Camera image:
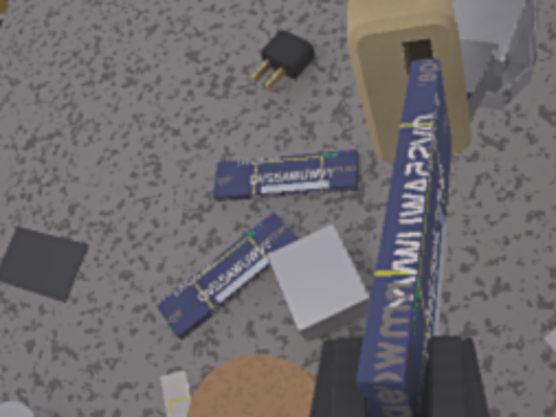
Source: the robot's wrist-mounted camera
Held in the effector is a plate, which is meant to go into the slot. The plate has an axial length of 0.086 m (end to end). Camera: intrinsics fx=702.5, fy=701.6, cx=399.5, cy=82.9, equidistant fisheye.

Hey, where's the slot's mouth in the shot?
x=423, y=80
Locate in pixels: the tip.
x=432, y=102
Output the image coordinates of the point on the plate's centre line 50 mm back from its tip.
x=415, y=254
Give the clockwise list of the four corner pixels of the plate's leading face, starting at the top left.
x=411, y=60, x=439, y=58, x=452, y=140, x=426, y=142
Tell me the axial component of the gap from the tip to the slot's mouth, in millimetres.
9 mm
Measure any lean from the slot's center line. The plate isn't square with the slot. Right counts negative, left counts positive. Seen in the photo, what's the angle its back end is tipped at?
8°
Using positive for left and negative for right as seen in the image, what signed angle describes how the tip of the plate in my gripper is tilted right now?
-8°
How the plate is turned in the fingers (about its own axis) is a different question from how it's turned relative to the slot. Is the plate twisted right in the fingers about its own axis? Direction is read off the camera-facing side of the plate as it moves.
no
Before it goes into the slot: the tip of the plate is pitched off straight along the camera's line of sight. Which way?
Away from the lens
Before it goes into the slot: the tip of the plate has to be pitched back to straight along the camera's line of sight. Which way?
Toward the lens
